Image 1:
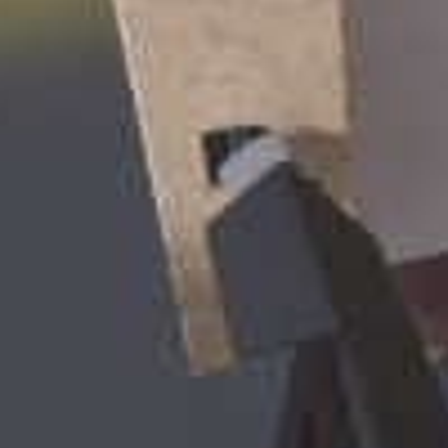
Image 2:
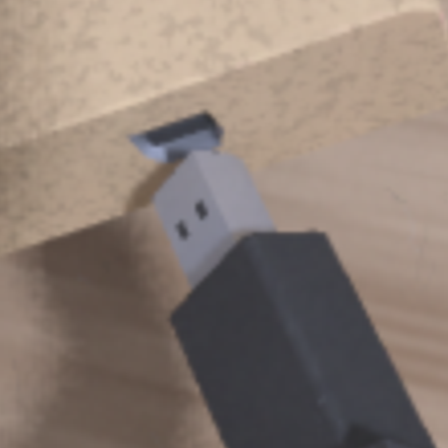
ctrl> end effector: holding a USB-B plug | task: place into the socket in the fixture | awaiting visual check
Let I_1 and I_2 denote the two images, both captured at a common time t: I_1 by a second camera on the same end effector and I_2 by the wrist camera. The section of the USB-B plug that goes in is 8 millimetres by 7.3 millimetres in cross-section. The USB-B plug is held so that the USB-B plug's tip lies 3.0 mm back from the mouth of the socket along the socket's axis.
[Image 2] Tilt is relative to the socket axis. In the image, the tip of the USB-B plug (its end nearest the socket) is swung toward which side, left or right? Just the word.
left
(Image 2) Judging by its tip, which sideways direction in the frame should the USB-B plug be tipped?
Right
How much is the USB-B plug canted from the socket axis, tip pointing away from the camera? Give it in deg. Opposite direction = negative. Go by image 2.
2
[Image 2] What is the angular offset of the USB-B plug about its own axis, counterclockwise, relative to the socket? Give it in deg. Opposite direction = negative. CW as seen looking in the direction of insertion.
35
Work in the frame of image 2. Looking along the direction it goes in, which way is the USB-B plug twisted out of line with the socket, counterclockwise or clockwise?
It's twisted 35° counterclockwise out of line.
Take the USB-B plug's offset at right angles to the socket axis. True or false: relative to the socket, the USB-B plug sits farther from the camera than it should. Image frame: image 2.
True
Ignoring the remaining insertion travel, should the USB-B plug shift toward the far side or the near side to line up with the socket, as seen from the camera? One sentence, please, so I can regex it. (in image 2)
It should shift toward the near side.
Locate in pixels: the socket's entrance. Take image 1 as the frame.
[240, 154]
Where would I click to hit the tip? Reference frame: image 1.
[269, 166]
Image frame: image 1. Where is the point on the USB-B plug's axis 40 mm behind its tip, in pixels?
[361, 441]
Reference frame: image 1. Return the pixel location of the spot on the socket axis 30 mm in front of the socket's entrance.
[297, 383]
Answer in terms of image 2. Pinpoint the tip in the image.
[199, 174]
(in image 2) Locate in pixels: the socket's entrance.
[181, 140]
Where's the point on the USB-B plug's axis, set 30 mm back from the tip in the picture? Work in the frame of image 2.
[323, 437]
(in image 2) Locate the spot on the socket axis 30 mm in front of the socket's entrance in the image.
[244, 427]
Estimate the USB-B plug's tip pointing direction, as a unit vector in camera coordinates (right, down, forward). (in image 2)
[-0.45, -0.81, 0.38]
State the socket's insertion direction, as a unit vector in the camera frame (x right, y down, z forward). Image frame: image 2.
[-0.27, -0.88, 0.38]
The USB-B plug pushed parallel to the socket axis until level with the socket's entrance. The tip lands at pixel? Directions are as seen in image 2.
[194, 148]
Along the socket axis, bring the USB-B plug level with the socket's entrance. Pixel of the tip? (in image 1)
[264, 147]
